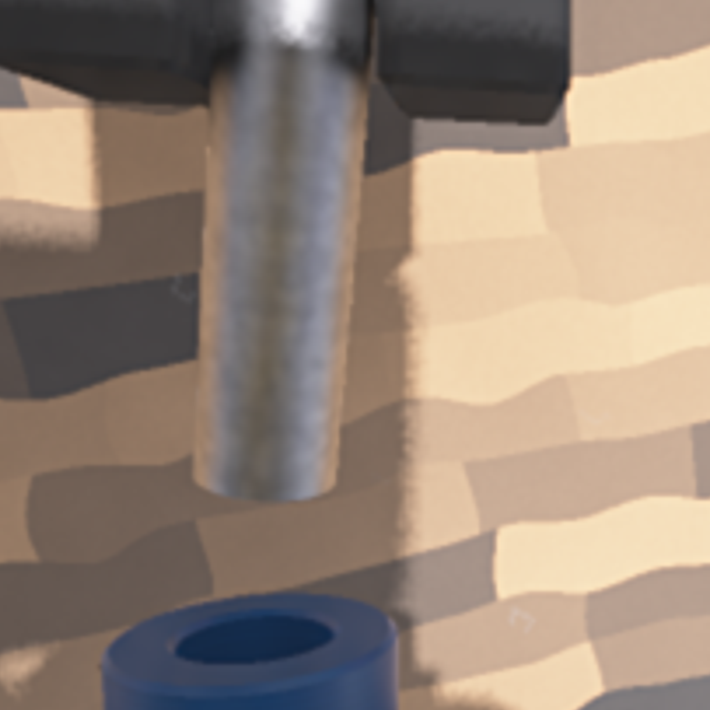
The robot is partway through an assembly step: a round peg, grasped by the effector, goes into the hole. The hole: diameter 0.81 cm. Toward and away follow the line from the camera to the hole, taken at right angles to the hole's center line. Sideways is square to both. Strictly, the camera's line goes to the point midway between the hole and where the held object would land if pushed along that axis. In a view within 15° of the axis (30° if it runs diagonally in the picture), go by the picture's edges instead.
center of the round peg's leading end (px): (265, 476)
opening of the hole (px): (256, 634)
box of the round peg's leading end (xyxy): [193, 453, 335, 501]
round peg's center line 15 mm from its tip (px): (282, 215)
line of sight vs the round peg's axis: 69 degrees
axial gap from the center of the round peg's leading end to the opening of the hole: 8.0 mm
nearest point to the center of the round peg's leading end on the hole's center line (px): (249, 492)
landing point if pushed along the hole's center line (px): (271, 609)

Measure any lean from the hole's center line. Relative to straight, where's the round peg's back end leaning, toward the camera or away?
It's leaning toward the camera.

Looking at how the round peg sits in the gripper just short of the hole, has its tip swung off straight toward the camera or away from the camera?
Its tip has swung 9° away from the camera.

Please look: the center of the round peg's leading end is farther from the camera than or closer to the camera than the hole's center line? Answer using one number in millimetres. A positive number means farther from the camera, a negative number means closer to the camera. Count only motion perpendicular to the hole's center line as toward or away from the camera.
4.0

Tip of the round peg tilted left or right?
Left

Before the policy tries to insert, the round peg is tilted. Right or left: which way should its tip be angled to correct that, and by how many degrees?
Right, 5 degrees

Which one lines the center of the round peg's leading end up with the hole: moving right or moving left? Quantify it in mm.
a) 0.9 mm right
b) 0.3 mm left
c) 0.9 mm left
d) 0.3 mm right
c

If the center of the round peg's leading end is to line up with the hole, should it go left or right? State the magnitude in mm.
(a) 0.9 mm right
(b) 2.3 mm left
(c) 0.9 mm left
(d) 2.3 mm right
c
